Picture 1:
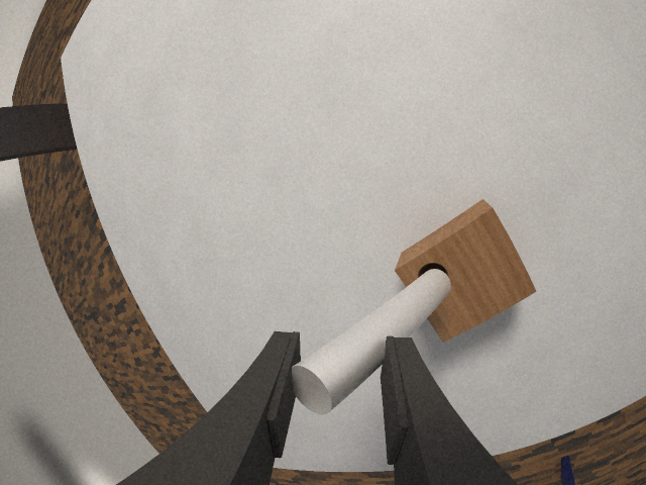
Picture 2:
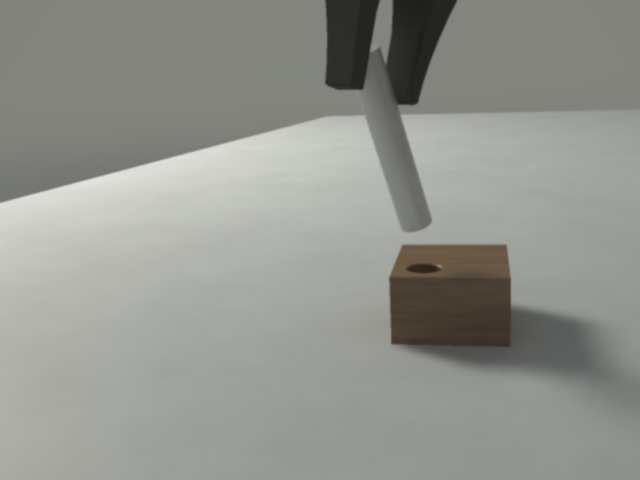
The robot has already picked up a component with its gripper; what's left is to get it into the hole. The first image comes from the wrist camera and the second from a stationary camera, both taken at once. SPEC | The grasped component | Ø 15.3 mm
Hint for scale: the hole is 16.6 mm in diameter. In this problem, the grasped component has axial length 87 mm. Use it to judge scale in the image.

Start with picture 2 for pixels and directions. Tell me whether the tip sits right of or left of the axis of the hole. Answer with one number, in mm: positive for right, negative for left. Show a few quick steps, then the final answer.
Tip at x=416, y=224, hole at x=424, y=268
Gap along the axis ≈ 20.6 mm
Pushed straight in, it lands at x=417, y=265
Its miss has a component of 6.7 px left
Scale that way ≈ 2.11 px/mm
Offset = 6.7 / 2.11 = 3.2 mm
Final answer: -3.2
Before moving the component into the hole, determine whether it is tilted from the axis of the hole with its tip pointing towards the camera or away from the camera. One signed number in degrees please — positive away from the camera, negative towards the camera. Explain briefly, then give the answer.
If it were straight, the component would be seen about 78° from end-on
It's seen about 64° from end-on
Its rear end leans 78 - 64 = 14° towards the camera, so its tip points away from the camera
Final answer: 14
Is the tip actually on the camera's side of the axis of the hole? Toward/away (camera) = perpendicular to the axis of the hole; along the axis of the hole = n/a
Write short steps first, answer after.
Picture 2: tip at x=416, y=224, hole at x=424, y=268
Picture 1: tip at x=435, y=284, hole at x=433, y=278
Let g be the gap along the axis, d the offset away from picture 2's camera, and s the offset to the right in picture 2
s ≈ -3.2 mm
In picture 2 it looks 21.0 mm out along the axis: 0.96 g + 0.27 d = 21.0
In picture 1 it looks 1.5 mm across the axis (right is positive): 0.78 d + 0.62 s = 1.5
Solving: g = 20.6 mm, d = 4.5 mm
Final answer: No
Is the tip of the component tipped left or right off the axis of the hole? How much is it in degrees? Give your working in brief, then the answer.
Tip at x=416, y=224
50 mm back along its center line: x=386, y=128
If it were straight, that would be at x=413, y=118
The difference has a component of 27.0 px left
At about 2.21 px/mm, that's 27.0 / 2.21 = 12.2 mm
Its rear end leans asin(12.2 / 50) = 14° that way, so its tip points right
Final answer: 14 degrees right
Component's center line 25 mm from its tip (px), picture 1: x=414, y=304
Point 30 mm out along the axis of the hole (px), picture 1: x=431, y=303
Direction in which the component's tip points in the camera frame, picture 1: [0.66, -0.21, 0.72]
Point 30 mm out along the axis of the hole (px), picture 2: x=422, y=206
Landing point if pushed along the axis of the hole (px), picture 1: x=436, y=268
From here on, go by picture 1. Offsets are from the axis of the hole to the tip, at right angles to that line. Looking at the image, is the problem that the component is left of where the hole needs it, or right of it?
It's right of it.
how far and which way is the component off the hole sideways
1.6 mm right
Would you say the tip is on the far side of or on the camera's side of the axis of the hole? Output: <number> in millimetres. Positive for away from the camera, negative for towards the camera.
-5.3
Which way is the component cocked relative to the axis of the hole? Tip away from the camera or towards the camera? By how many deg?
3 degrees away
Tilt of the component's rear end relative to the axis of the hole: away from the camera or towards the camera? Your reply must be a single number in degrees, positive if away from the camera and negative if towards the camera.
-3
